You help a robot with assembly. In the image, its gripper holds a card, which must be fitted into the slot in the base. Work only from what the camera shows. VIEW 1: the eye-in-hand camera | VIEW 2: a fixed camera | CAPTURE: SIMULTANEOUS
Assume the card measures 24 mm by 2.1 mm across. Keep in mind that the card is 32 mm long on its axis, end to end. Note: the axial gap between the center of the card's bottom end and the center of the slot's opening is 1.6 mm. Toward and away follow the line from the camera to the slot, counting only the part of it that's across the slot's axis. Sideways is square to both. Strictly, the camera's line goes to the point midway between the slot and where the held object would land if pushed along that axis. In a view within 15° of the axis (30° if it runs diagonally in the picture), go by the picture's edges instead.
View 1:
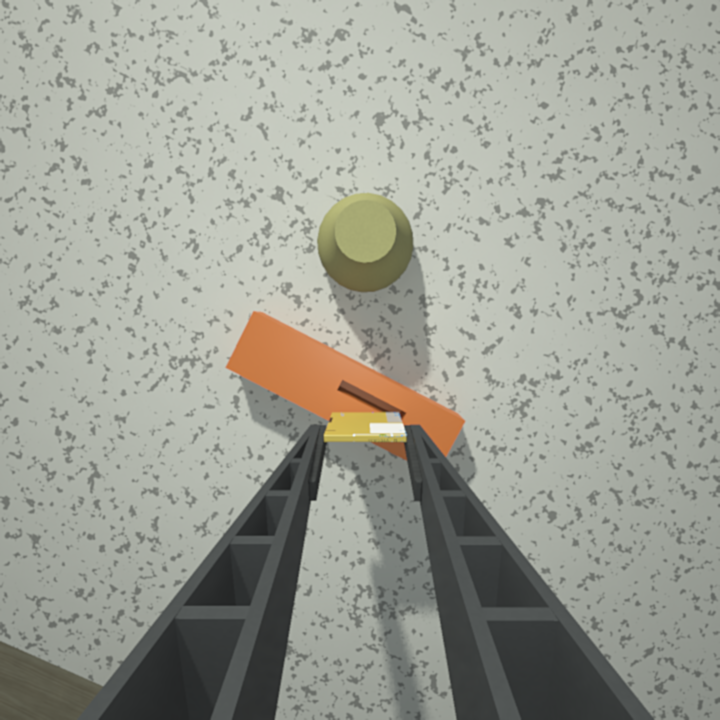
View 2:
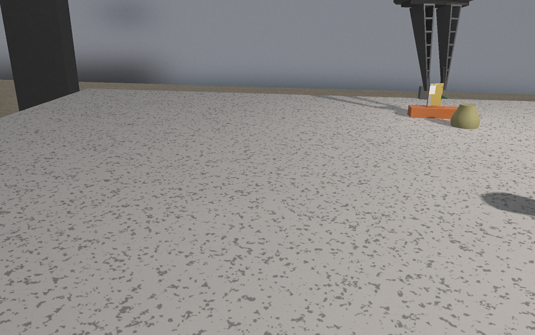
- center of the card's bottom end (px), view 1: (365,415)
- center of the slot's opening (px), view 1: (371,401)
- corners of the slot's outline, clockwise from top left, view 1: (342,379), (406,412), (400,423), (336,390)
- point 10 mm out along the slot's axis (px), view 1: (372,406)
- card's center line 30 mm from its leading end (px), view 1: (365,437)
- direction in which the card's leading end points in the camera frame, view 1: [0.01, -0.09, 1.00]
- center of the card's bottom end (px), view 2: (433,105)
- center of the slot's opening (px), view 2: (434,107)
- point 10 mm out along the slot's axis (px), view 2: (435,100)
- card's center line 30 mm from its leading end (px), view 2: (436,84)
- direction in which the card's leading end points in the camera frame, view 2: [-0.01, 0.95, 0.33]
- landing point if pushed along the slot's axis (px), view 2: (433,106)
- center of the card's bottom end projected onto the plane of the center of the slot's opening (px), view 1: (365,414)
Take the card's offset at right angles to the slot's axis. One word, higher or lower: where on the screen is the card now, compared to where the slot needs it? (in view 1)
lower
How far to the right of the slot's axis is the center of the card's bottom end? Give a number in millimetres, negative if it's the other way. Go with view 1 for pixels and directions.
-2.3
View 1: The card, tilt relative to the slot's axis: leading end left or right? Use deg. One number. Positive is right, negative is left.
0
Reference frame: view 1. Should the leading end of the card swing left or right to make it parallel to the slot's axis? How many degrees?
0°
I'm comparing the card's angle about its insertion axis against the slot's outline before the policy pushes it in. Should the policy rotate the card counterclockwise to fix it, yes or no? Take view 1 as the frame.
No.
